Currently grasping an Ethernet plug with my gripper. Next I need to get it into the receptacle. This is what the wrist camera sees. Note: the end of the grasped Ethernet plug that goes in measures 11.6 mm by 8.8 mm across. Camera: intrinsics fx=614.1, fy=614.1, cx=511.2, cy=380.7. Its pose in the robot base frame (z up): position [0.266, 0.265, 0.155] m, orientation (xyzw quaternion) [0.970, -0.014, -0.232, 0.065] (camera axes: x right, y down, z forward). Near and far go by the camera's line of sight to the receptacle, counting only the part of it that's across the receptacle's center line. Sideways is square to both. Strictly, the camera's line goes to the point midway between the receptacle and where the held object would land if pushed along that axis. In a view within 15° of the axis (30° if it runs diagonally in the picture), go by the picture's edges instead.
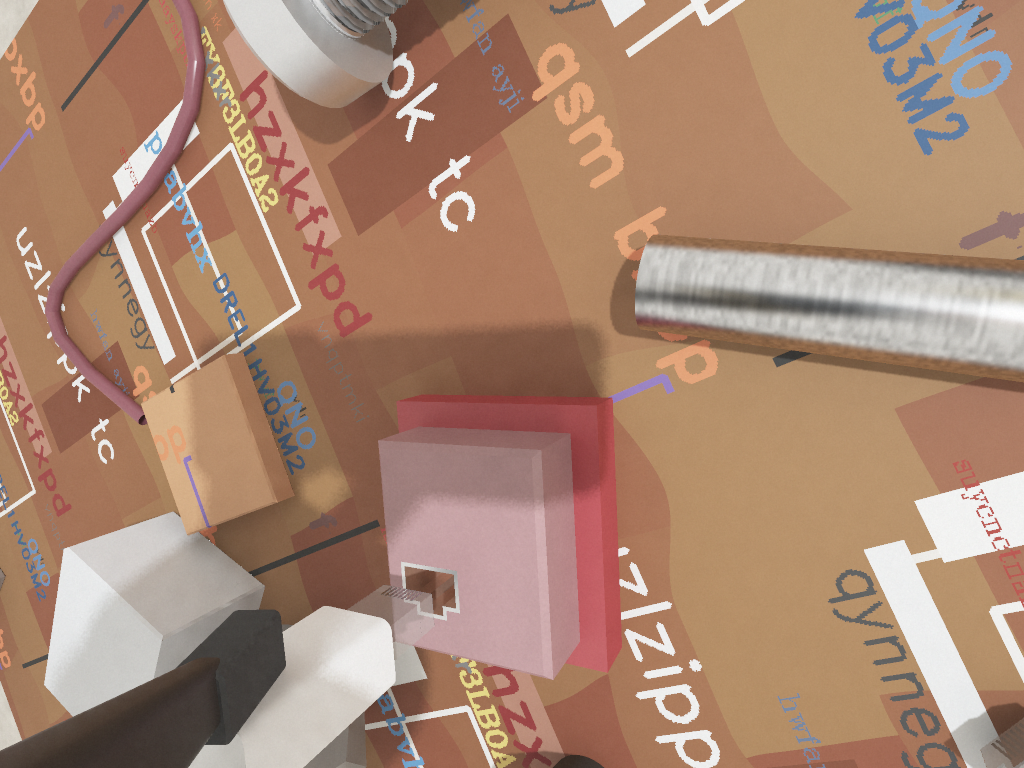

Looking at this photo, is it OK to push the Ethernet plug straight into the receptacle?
Yes. It's lined up and straight, so guide it straight in.

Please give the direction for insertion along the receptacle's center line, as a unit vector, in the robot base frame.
[0.00, 0.00, -1.00]

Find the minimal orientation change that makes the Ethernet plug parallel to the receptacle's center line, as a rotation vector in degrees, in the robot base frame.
[0, 0, 0]
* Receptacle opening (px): [429, 586]
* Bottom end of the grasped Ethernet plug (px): [409, 604]
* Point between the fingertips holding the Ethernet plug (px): [268, 708]
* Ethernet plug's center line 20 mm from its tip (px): [339, 658]
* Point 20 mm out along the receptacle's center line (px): [366, 634]
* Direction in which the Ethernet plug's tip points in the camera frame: [0.45, -0.14, 0.88]
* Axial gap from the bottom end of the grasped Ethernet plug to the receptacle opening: 7.5 mm
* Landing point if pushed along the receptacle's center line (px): [430, 588]
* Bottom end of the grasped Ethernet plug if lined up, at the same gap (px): [408, 603]
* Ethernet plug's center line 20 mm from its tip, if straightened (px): [339, 658]
